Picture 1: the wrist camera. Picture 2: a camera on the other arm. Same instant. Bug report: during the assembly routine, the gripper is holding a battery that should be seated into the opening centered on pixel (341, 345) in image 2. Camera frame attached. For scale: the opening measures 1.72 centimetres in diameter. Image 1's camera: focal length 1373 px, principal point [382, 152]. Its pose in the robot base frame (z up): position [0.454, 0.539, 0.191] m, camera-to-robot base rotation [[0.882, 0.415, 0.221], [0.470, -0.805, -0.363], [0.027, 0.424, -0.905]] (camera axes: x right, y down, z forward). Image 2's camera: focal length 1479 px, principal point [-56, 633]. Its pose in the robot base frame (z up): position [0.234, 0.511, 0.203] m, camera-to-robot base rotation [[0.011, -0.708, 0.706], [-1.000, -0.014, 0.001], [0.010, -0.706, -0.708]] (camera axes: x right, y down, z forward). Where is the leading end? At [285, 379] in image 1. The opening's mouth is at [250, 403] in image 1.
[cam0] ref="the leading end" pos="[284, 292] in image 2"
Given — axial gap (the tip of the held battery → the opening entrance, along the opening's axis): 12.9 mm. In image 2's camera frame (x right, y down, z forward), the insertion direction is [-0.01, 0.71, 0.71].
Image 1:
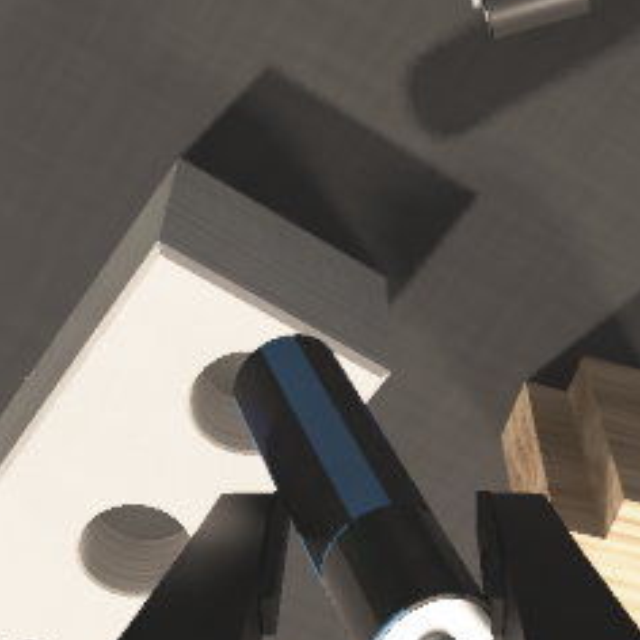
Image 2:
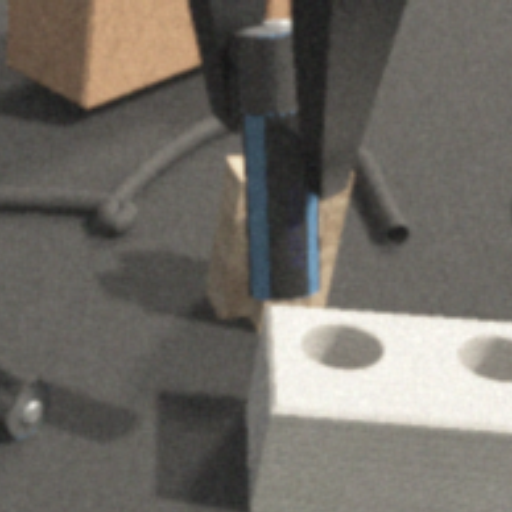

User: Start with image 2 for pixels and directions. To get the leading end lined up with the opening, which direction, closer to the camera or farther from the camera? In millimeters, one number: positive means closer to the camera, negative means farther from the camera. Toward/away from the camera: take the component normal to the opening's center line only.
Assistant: -5
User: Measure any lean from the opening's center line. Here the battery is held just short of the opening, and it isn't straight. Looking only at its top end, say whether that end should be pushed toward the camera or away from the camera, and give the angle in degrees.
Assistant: Toward the camera, 14°
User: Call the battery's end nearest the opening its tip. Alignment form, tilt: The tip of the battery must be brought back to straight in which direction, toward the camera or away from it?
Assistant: The tip must be brought back 14° away from the camera.
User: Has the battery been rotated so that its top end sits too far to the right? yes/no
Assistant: no
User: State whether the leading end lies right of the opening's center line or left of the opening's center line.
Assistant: Left
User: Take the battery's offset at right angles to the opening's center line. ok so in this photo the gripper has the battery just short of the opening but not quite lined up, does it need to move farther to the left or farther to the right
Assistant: farther to the right
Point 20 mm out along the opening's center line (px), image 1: [240, 494]
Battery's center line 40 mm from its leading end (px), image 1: [397, 584]
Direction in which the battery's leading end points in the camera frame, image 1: [-0.36, -0.40, 0.84]
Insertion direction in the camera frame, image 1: [-0.03, -0.42, 0.91]
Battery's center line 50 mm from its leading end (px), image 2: [276, 28]
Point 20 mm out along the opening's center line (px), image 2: [361, 260]
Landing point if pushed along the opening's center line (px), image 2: [273, 346]
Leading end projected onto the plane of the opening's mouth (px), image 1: [289, 326]
